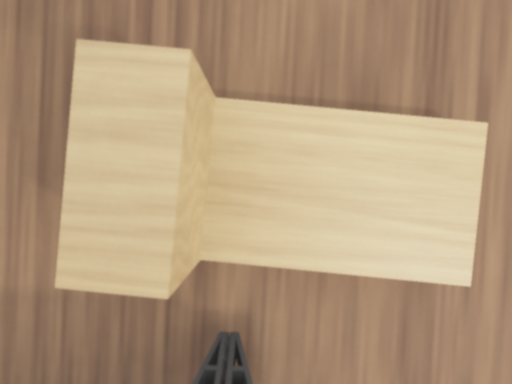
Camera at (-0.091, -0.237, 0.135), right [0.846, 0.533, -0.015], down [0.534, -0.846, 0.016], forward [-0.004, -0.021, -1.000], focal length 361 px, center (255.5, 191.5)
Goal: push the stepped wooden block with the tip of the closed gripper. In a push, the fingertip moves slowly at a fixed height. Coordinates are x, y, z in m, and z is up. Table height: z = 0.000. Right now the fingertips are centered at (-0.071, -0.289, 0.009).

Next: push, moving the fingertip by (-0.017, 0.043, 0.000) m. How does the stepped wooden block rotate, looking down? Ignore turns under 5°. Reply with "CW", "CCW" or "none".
none

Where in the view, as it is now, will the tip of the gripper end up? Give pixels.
(253, 212)

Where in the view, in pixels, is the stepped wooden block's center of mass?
(260, 184)

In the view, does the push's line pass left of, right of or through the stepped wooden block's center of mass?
Through it
